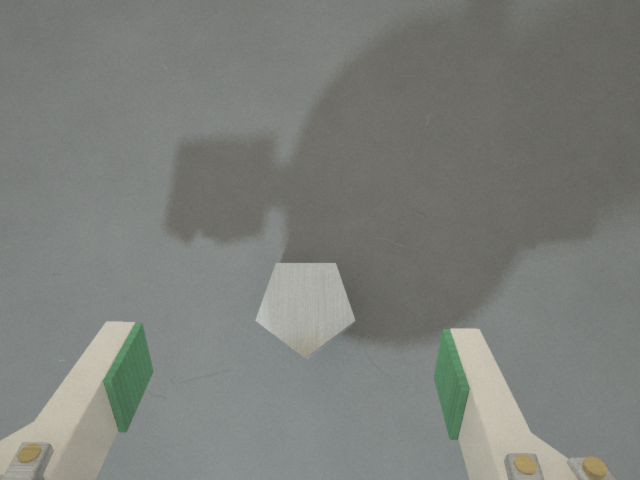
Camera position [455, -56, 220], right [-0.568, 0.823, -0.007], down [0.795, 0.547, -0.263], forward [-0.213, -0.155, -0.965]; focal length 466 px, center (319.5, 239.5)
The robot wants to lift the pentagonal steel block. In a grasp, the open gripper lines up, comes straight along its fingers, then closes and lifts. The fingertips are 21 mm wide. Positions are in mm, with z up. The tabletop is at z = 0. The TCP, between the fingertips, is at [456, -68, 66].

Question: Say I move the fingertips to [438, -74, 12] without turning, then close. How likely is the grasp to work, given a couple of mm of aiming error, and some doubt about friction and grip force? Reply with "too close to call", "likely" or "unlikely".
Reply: likely

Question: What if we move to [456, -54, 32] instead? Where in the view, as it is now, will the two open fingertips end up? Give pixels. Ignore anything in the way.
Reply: [207, 371] and [447, 376]

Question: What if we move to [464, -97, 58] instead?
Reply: [77, 317] and [347, 322]
